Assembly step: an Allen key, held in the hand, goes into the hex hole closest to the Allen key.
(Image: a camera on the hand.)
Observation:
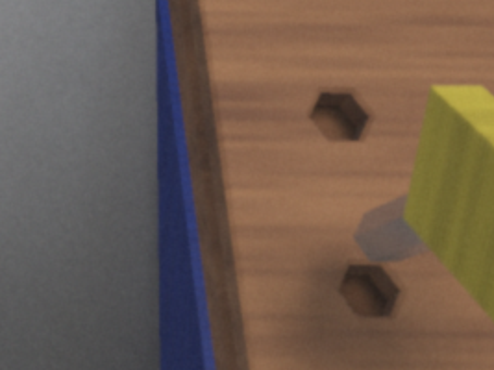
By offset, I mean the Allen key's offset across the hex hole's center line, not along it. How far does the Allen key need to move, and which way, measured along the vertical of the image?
1.3 mm toward the bottom
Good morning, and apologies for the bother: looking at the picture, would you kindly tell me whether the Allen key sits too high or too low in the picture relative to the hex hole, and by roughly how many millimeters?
Too high, by 1.3 mm
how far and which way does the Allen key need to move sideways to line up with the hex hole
3.1 mm right
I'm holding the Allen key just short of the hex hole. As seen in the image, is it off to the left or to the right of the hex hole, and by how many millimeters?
To the left, 3.1 mm
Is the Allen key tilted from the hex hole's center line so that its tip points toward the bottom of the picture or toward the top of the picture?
Up
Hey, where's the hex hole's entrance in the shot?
(371, 288)
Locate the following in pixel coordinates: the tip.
(380, 237)
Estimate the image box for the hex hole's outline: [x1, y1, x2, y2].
[341, 262, 401, 314]
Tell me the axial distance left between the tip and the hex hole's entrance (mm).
10.4
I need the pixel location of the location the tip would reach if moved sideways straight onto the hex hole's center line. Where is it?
(420, 251)
